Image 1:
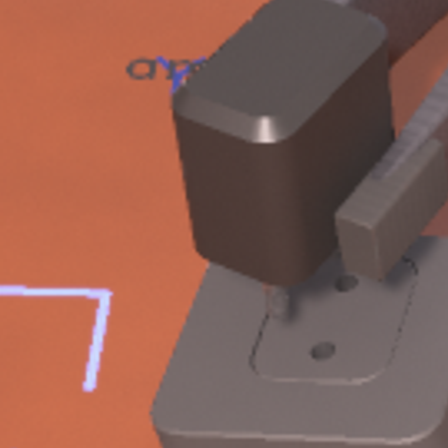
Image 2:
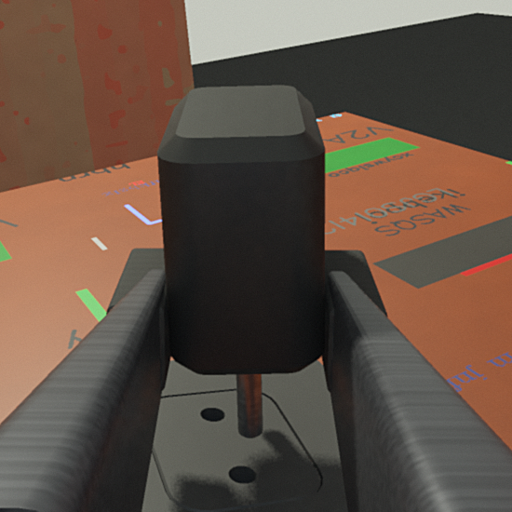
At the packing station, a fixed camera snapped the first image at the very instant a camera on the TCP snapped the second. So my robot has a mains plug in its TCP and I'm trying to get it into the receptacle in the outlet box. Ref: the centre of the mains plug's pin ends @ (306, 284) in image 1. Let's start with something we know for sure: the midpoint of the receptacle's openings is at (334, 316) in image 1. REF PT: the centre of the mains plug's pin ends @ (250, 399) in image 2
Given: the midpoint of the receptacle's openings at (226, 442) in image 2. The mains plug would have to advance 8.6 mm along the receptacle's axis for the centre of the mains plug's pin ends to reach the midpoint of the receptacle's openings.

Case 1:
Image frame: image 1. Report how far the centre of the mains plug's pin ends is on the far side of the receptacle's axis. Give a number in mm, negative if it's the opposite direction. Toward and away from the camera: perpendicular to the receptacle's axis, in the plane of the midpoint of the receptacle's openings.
+1.7

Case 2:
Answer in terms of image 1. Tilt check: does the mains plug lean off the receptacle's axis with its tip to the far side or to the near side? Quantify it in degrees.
2° to the far side

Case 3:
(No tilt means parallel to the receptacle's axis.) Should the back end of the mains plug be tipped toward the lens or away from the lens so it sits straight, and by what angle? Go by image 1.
Away from the lens, 2°

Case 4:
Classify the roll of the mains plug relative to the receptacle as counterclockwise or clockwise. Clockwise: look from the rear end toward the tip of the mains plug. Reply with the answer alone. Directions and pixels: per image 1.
clockwise

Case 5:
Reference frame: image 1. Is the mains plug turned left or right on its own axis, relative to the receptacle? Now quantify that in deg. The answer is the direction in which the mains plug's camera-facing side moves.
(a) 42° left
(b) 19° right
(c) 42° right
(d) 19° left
d

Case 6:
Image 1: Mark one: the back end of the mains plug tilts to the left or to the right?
right
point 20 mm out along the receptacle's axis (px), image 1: (312, 241)
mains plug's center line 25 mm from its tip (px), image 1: (294, 186)
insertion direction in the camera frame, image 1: [0.17, 0.68, 0.72]
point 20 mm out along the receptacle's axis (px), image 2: (235, 346)
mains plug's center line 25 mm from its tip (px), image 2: (246, 279)
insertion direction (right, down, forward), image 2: [-0.09, 0.97, 0.24]
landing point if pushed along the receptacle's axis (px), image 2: (246, 440)
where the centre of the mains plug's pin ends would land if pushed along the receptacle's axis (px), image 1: (315, 316)
